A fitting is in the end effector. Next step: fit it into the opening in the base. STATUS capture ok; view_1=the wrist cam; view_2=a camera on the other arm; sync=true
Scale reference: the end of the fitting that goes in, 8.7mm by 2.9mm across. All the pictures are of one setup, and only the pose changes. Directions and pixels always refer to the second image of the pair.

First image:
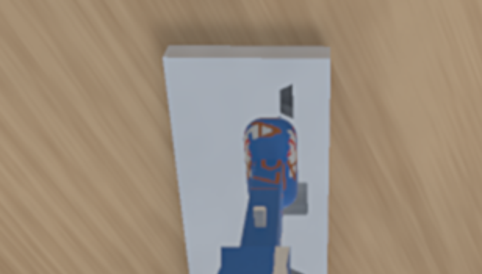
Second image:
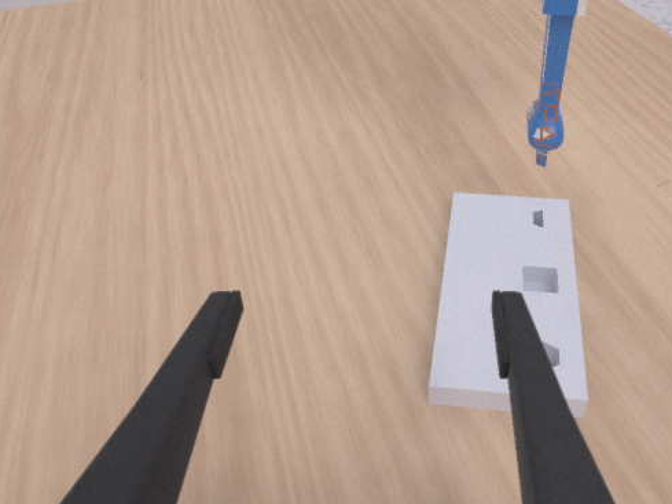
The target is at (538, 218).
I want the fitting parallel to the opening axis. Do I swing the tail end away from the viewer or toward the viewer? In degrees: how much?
Away, 2°

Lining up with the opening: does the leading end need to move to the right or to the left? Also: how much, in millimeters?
Right, 1.8 mm

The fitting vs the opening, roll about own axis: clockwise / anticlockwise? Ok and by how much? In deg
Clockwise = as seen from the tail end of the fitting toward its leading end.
Anticlockwise, 1°

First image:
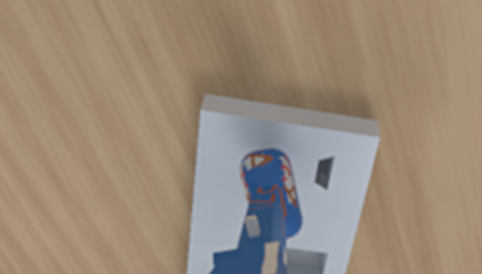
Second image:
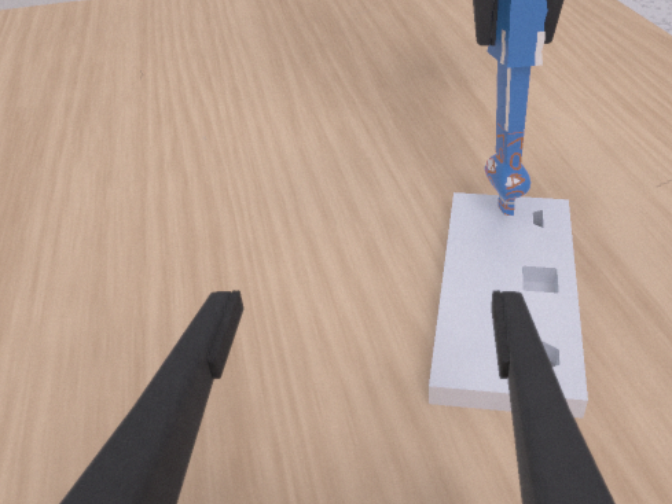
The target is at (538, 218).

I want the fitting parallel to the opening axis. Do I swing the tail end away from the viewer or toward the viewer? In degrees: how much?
Toward, 10°

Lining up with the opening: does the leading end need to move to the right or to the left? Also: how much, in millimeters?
Right, 11.0 mm

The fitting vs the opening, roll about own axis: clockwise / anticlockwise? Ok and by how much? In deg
Anticlockwise, 20°

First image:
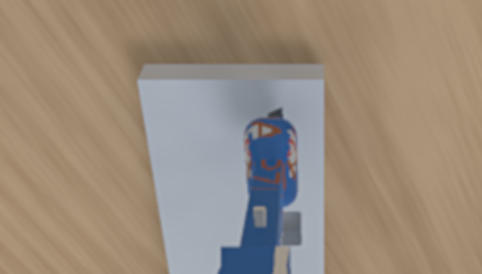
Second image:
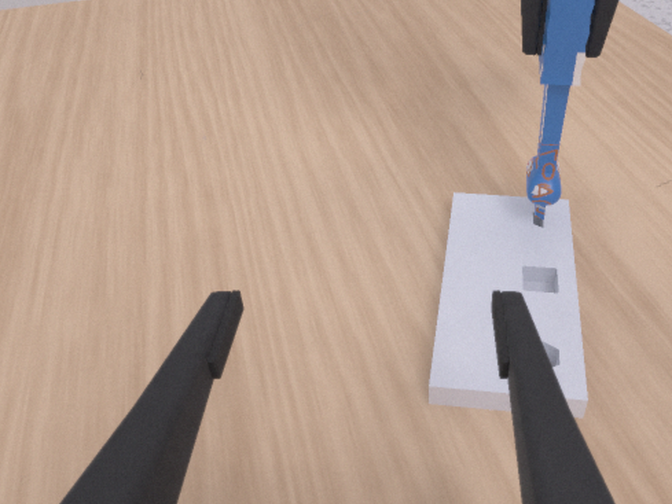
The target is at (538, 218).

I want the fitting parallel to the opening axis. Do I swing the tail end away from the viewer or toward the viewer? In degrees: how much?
0°

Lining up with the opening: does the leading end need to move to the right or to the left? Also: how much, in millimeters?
0.0 mm

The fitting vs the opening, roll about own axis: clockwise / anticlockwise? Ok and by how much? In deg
0°

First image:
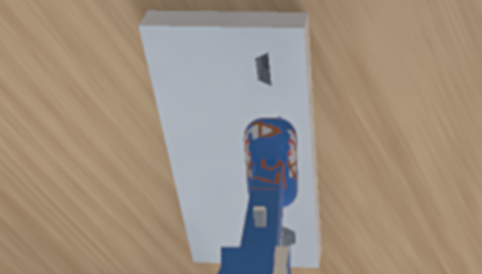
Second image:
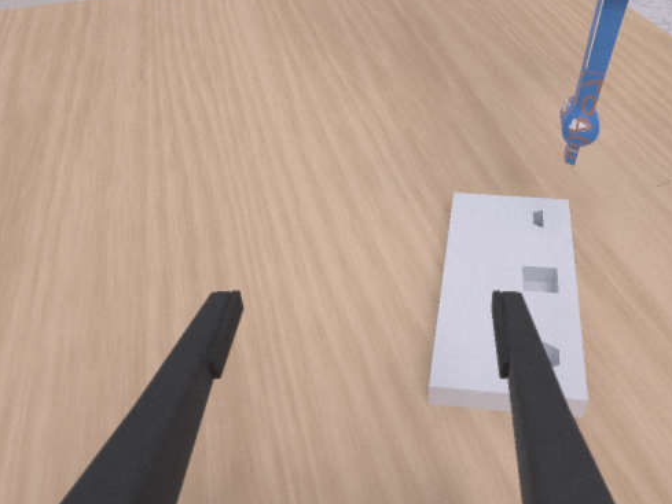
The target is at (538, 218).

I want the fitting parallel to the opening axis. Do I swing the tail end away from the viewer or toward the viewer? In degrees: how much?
Toward, 7°

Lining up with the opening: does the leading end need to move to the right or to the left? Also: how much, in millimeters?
Left, 6.7 mm

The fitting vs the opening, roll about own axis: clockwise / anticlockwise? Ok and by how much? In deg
Clockwise, 2°

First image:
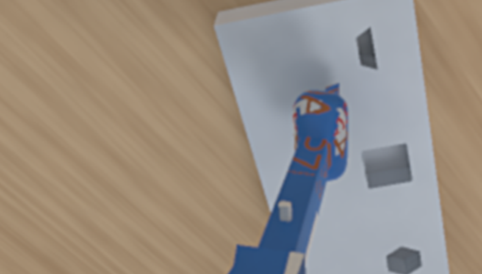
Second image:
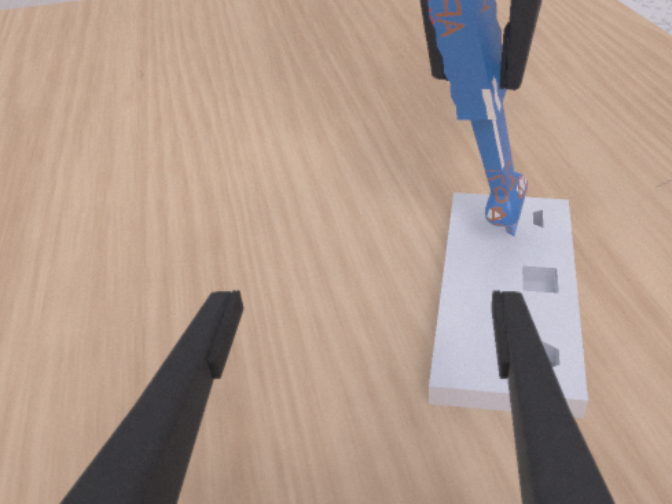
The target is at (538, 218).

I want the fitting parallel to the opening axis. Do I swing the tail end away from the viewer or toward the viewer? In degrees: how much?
Away, 8°

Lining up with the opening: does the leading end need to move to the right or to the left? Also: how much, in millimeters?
Right, 7.7 mm

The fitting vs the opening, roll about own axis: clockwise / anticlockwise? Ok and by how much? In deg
Clockwise, 12°
